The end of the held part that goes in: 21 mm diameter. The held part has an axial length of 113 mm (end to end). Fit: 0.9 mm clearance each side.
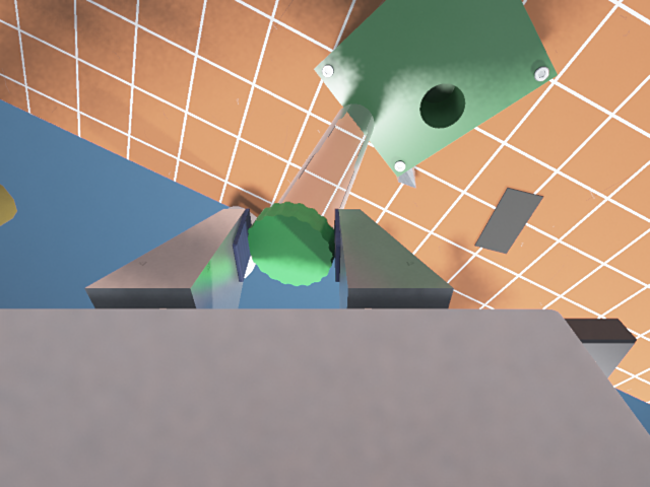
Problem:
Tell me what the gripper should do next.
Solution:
Swing the held part's back end 3° to the right, pivoting on its tip. Move the held part 45 mm to the right and 6 mm toward the viewer. Then slide it straight in.
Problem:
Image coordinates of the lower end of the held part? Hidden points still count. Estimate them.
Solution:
[354, 123]
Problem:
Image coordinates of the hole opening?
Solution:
[442, 106]
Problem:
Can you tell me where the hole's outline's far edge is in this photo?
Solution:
[438, 128]
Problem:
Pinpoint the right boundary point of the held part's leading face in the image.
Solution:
[372, 124]
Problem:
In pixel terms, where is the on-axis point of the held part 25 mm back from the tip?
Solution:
[345, 140]
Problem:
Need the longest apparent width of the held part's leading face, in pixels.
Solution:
36
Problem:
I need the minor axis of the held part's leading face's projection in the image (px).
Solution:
34
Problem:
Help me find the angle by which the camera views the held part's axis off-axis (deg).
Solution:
21
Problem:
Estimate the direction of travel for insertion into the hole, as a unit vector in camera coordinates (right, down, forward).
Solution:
[0.19, -0.59, 0.79]
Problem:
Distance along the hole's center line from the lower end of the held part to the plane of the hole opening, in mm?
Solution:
10 mm
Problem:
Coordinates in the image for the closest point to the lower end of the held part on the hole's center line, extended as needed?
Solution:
[443, 112]
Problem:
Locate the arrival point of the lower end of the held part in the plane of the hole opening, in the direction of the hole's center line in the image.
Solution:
[356, 117]
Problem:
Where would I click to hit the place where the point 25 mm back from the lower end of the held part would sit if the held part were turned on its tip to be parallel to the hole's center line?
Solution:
[348, 140]
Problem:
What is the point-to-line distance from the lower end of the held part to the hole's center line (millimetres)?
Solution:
45
